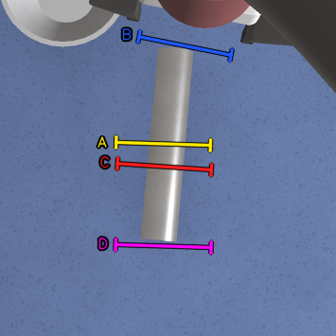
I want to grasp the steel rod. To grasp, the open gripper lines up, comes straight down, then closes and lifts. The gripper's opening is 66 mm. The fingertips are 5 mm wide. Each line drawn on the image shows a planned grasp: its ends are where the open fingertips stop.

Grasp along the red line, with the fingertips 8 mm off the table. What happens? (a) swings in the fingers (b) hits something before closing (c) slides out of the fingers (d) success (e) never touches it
d
